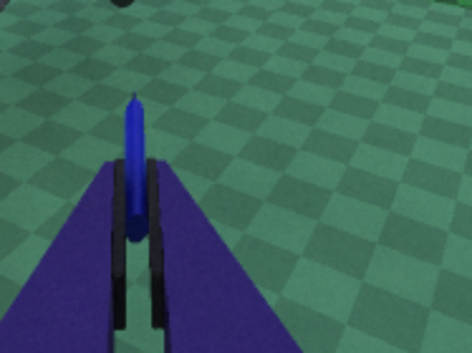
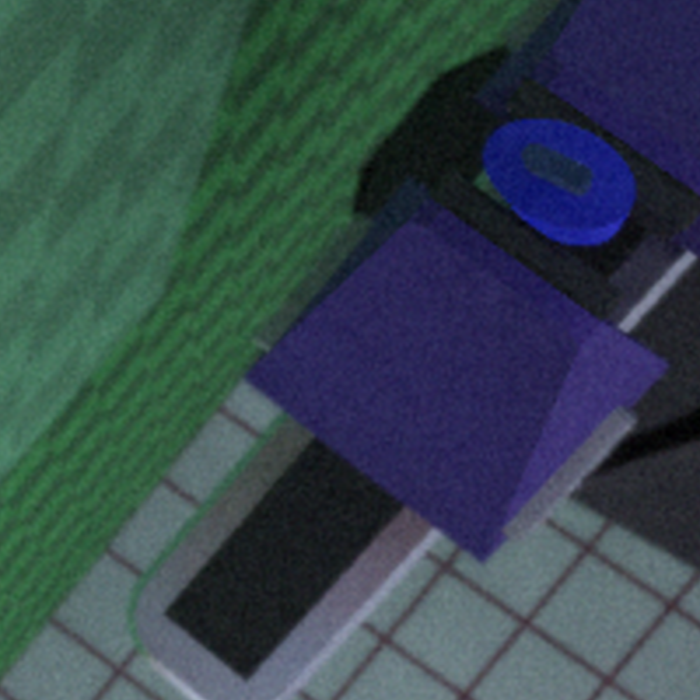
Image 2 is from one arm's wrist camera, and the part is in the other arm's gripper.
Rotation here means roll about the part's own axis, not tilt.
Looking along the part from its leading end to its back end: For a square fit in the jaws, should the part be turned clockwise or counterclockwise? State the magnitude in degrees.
clockwise, 8°
